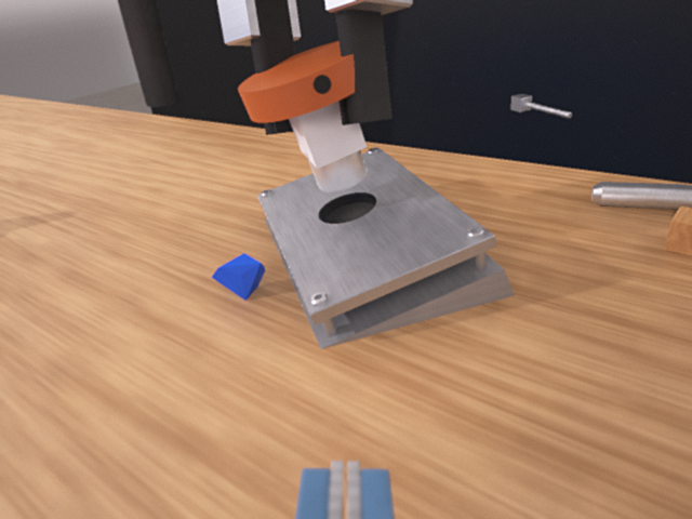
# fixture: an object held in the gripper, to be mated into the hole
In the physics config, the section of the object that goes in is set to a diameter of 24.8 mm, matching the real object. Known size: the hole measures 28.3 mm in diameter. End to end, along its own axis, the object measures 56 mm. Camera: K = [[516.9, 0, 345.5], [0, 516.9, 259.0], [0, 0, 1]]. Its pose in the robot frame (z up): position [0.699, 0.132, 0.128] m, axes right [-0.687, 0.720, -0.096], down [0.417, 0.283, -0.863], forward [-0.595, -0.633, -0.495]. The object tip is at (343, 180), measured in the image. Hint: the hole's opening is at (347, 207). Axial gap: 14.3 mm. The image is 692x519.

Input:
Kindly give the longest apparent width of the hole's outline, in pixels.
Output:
57
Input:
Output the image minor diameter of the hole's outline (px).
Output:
25
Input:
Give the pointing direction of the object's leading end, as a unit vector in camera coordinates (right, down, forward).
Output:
[0.32, 0.80, 0.51]
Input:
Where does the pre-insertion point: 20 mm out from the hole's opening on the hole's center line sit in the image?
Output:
(335, 171)
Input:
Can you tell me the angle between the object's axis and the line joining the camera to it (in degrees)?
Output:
67.9
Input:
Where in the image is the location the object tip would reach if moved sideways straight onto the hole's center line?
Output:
(339, 181)
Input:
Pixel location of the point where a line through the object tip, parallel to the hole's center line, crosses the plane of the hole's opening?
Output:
(351, 205)
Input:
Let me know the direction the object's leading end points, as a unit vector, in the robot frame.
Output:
[-0.18, 0.14, -0.97]
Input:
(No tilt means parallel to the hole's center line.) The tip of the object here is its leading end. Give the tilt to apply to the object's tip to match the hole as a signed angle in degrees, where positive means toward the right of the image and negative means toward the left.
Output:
-2.8°
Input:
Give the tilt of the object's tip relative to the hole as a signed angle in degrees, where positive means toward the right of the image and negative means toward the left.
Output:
+2.8°
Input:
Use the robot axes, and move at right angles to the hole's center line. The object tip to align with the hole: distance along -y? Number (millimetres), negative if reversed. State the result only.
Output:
1
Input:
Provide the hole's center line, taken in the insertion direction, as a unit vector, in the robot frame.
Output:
[-0.16, 0.09, -0.98]
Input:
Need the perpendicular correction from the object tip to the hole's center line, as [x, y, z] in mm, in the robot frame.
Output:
[2.1, -0.9, -0.4]
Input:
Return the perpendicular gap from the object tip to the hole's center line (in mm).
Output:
2
